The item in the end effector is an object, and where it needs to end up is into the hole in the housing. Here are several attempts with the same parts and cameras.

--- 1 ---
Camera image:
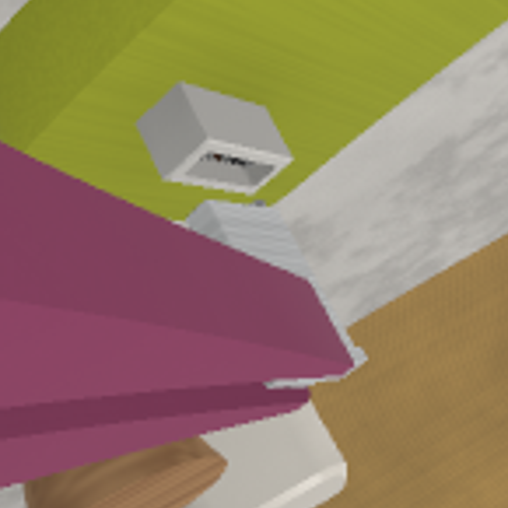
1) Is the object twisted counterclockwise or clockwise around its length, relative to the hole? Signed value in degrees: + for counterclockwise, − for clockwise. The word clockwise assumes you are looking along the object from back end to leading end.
0.8
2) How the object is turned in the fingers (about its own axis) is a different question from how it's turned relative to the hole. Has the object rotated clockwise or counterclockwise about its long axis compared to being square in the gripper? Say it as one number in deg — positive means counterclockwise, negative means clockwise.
0.0
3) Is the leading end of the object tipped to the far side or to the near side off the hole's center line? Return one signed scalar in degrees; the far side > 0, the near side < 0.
0.0
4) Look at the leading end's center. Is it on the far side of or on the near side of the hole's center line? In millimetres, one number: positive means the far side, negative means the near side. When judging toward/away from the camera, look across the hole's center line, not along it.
-4
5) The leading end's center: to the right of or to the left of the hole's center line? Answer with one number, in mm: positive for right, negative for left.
-3
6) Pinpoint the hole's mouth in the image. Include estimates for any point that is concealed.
[231, 170]

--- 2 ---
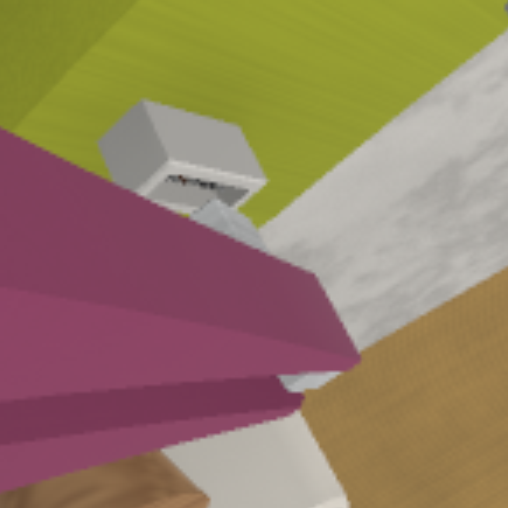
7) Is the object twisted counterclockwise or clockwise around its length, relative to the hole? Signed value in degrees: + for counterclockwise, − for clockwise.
-19.0
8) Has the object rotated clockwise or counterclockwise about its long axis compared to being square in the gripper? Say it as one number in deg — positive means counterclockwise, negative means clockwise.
-19.0
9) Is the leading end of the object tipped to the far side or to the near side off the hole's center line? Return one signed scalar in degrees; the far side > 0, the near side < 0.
-8.2
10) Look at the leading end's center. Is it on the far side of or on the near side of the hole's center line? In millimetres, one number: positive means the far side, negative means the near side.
2
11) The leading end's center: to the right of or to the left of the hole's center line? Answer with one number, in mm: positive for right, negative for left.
1
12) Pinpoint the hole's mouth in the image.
[199, 193]

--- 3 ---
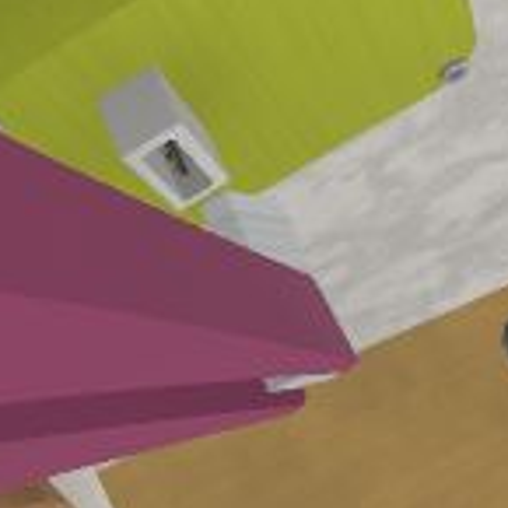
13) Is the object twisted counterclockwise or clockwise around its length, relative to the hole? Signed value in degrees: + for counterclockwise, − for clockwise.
15.3
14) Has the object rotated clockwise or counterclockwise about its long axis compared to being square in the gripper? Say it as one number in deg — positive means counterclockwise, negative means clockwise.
-6.2
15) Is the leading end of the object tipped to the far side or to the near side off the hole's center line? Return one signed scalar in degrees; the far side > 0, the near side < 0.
-9.5
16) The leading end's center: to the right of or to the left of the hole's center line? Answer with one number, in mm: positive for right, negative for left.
6
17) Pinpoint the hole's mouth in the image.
[179, 171]

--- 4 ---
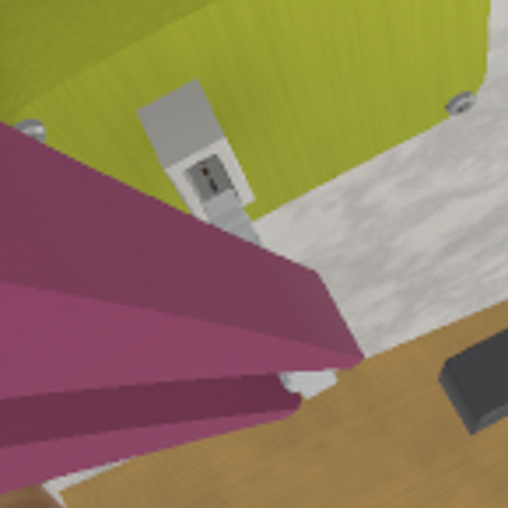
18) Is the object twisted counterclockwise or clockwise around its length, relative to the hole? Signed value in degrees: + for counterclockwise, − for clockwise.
0.5
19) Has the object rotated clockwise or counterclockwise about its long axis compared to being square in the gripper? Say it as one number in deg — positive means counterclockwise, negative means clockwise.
-27.5
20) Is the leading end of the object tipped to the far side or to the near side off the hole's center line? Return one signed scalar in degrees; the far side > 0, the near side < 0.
-1.3
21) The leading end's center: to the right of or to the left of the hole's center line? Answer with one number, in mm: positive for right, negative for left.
0
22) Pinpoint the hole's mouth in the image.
[213, 187]

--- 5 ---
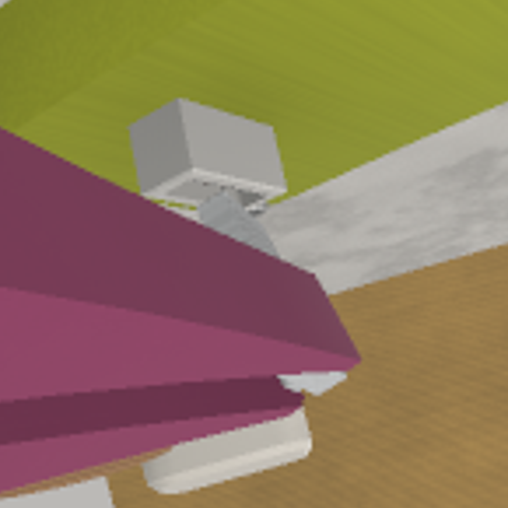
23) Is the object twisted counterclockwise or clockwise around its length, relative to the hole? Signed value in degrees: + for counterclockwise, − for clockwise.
-19.3
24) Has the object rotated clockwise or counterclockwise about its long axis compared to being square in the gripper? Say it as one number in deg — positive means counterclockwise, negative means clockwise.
-19.3
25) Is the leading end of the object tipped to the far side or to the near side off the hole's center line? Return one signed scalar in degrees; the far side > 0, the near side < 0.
8.0
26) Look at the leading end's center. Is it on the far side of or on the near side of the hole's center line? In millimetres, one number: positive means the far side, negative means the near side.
2
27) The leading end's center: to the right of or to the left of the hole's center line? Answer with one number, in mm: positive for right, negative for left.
1
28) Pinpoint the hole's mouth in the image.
[217, 194]

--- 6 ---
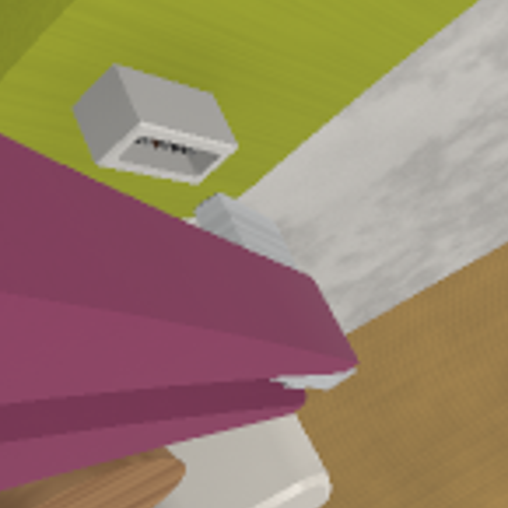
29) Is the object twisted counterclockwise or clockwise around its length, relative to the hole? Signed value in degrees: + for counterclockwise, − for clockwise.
-11.5
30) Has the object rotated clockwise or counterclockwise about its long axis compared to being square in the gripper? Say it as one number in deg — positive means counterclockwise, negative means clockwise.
-11.5
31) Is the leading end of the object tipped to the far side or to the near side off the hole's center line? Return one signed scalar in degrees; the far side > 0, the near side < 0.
0.3
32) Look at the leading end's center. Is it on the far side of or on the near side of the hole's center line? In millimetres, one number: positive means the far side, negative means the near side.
4
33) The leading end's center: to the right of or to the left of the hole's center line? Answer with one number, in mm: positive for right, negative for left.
4
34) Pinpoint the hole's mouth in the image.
[170, 157]

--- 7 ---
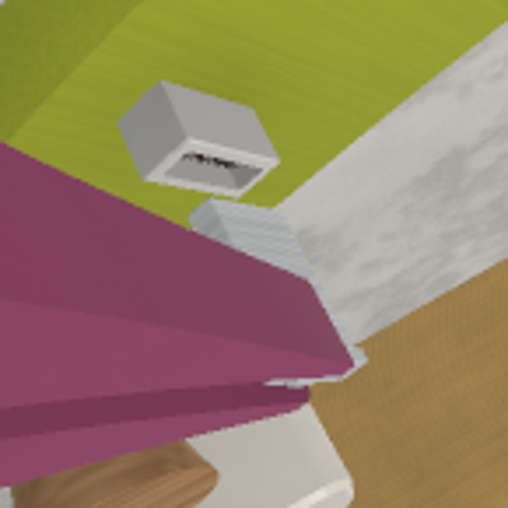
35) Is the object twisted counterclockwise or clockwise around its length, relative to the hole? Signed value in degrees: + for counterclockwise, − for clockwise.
0.0
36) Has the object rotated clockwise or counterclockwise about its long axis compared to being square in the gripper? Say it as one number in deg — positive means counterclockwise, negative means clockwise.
0.0
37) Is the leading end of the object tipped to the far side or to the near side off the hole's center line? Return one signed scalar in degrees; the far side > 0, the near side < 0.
0.0
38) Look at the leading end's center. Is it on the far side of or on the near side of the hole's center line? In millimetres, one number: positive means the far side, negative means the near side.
0
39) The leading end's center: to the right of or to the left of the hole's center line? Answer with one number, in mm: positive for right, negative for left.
0
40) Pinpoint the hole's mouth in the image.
[215, 172]

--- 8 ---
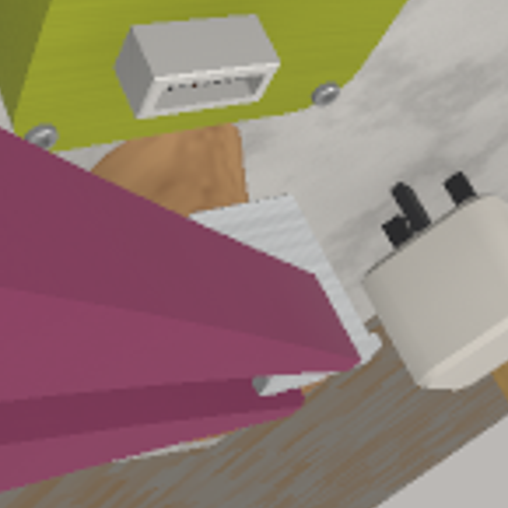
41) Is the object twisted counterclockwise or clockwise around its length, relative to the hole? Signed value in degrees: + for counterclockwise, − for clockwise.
-1.4
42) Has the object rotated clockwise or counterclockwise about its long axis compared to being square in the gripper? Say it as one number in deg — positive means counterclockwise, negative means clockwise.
25.7
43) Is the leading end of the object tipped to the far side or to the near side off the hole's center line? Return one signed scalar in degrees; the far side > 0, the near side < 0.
0.0
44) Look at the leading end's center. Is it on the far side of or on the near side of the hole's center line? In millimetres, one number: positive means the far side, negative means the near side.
-3
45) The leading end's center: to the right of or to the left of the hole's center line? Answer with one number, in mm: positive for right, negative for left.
-4
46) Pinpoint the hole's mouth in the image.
[210, 91]
